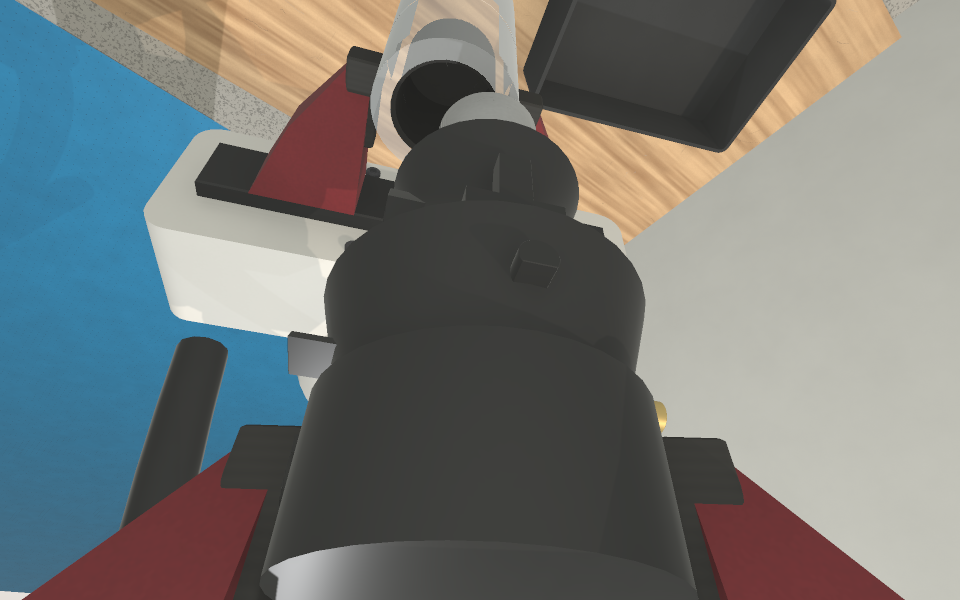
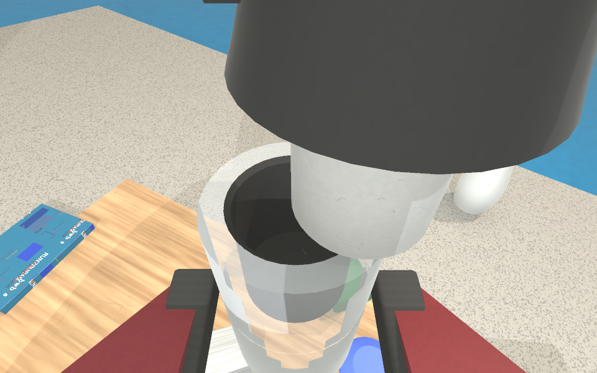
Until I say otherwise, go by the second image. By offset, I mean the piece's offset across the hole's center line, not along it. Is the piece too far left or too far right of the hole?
right
